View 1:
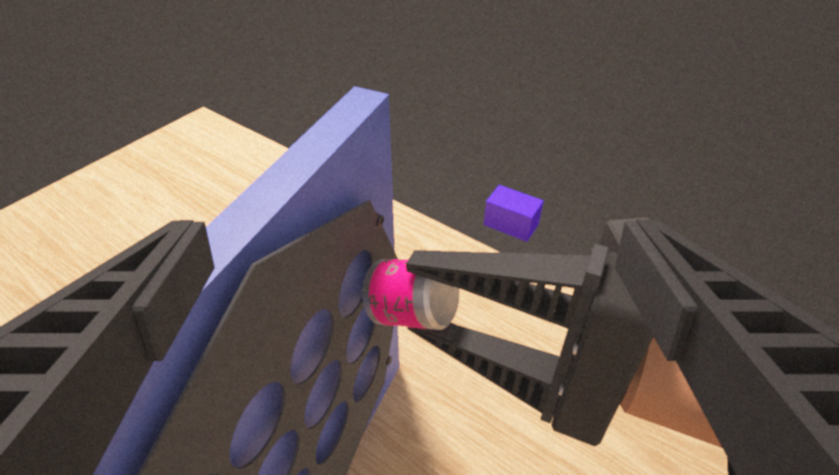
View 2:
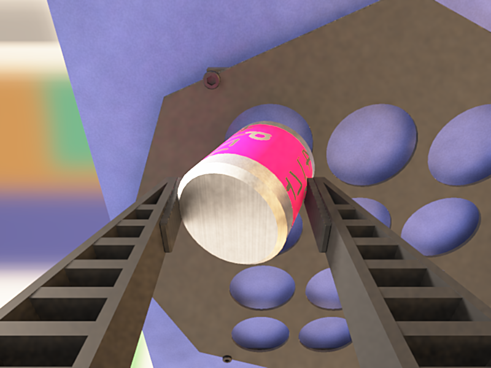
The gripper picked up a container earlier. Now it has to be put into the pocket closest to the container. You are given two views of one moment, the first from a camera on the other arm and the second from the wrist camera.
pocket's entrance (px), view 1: [356, 283]
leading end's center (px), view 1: [379, 291]
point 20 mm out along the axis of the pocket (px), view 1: [389, 294]
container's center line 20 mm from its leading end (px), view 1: [410, 293]
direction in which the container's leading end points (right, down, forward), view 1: [-0.84, 0.02, 0.54]
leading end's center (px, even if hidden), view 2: [271, 162]
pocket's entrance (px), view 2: [268, 148]
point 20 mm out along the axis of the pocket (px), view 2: [271, 169]
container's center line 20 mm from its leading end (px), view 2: [252, 186]
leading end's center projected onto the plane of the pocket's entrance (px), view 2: [268, 148]
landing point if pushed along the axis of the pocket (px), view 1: [357, 283]

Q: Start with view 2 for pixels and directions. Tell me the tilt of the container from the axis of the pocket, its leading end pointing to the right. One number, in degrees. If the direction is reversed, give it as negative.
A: 22

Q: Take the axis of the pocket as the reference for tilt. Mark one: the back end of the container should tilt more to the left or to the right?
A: right

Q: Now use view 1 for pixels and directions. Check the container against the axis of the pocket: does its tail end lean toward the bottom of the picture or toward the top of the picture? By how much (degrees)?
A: 13° up

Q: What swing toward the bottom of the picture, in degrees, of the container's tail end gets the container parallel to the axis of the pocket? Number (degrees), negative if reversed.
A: 13
